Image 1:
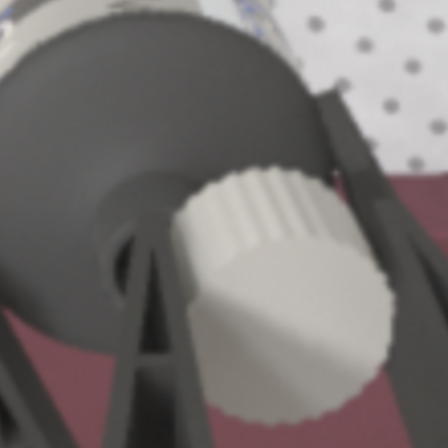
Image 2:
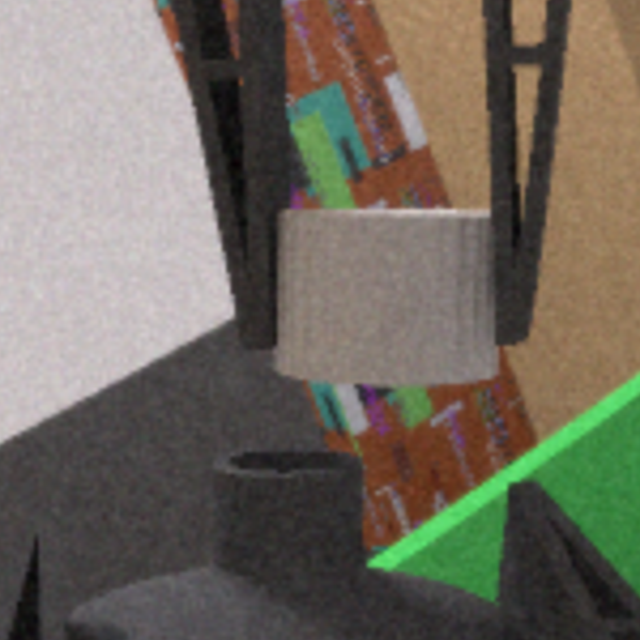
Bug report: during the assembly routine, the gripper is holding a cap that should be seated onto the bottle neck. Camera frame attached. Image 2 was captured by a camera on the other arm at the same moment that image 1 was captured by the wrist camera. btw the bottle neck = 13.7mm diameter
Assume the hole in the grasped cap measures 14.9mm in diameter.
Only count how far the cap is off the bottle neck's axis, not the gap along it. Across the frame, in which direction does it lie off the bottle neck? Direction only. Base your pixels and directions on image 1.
right

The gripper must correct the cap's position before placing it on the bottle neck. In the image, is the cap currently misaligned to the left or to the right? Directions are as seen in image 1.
To the right

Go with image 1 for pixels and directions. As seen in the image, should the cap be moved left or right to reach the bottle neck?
Left

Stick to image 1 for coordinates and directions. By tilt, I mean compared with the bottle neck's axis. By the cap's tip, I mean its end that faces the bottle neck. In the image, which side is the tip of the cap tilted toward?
Left

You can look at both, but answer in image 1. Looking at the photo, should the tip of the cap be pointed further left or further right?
It should be pointed further right.

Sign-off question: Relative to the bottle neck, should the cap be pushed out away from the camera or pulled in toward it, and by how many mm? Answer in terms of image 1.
Out away from the camera, 2.3 mm

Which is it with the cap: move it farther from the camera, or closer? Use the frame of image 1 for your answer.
Move it farther from the camera, 2.3 mm.
